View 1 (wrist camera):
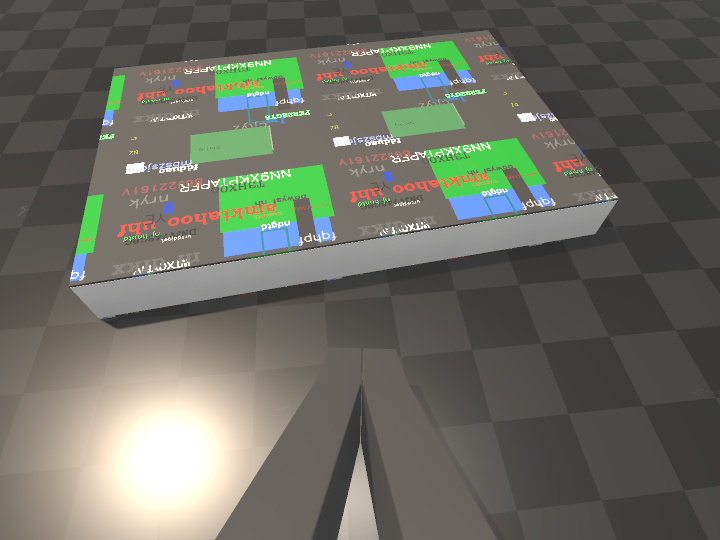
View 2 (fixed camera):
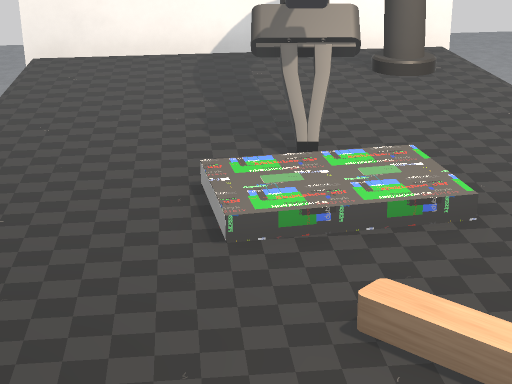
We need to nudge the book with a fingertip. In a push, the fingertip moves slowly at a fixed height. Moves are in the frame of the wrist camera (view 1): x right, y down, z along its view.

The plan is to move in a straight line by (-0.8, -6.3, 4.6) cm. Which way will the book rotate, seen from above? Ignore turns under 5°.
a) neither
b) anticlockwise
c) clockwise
a
